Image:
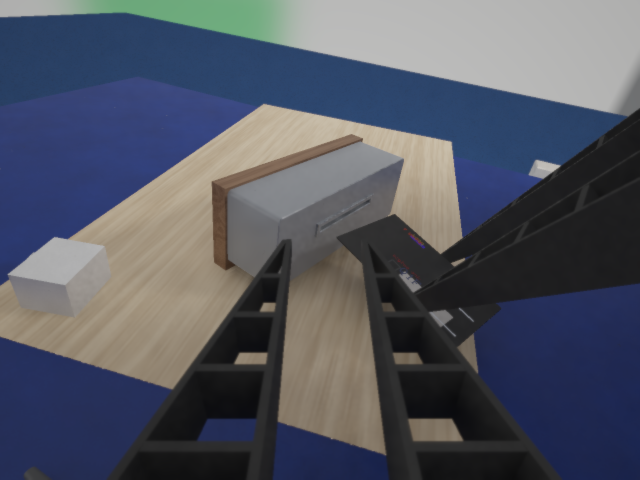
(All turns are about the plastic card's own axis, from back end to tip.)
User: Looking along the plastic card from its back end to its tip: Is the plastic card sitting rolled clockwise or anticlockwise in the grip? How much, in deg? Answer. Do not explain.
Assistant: 2° anticlockwise
